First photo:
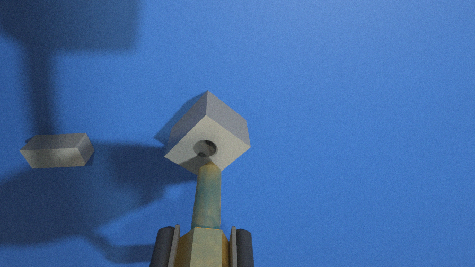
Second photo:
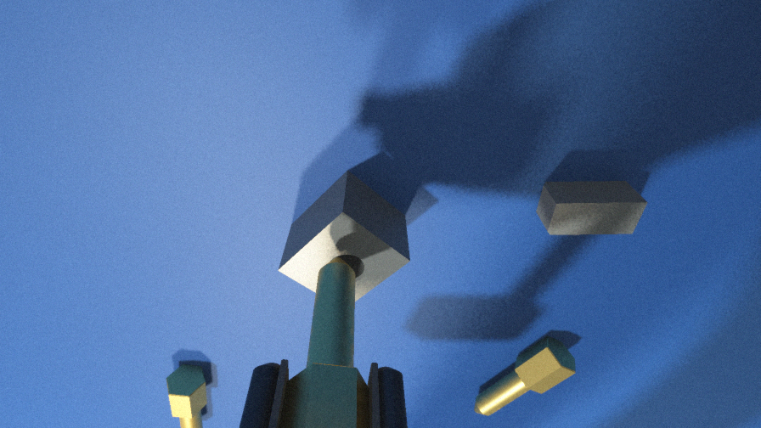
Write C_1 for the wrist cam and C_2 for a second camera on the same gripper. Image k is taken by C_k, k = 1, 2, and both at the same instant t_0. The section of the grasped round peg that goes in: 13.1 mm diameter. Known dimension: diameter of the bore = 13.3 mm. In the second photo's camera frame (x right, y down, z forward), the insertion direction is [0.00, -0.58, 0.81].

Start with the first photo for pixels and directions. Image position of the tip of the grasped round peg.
[210, 163]
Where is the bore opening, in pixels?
[204, 149]
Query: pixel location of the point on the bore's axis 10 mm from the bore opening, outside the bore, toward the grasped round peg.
[204, 161]
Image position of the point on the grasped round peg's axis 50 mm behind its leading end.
[204, 246]
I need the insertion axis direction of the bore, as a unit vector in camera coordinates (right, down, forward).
[-0.06, -0.58, 0.81]
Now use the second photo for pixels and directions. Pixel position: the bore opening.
[347, 268]
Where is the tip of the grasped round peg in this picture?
[337, 260]
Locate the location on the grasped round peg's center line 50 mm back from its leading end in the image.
[328, 393]
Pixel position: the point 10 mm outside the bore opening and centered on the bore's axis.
[345, 288]
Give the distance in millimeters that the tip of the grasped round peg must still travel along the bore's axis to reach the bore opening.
3.4 mm
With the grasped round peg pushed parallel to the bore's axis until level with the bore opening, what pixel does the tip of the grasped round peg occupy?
[338, 254]
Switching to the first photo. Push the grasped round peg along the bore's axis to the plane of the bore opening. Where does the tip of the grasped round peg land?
[210, 159]
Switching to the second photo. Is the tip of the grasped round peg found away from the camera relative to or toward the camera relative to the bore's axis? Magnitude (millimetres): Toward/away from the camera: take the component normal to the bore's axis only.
toward, 7.2 mm
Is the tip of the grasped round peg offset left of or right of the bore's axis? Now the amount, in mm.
left, 3.8 mm
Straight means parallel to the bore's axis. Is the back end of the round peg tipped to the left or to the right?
right
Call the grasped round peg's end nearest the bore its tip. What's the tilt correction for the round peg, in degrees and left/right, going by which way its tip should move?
2° right
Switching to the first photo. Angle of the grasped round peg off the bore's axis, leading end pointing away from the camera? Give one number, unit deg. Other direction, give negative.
0
